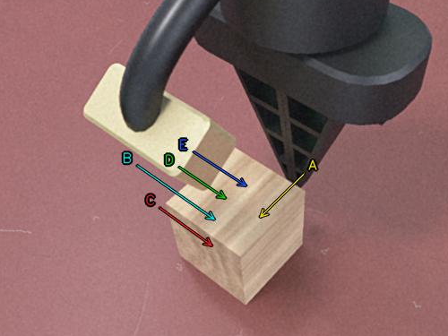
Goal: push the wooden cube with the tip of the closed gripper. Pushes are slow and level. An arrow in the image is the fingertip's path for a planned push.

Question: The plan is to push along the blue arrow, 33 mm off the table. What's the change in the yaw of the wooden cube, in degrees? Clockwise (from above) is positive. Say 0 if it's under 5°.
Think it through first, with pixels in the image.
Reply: The push goes from [193, 151] to [245, 185].
In the image, it goes mostly right.
The center of mass is at [238, 225]. Projected to the push's height, it's at [237, 217].
The push's line passes above the center of mass.
Pushing right, above the center of mass, turns it clockwise.
Answer: 23
